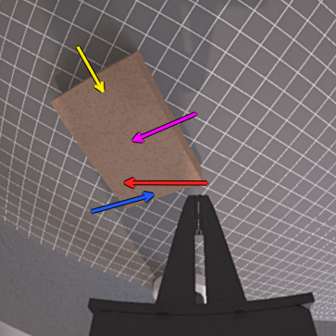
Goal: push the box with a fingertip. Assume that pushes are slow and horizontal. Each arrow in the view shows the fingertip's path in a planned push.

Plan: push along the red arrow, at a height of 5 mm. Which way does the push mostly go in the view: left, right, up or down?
left

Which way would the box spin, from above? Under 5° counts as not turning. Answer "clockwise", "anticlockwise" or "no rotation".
clockwise
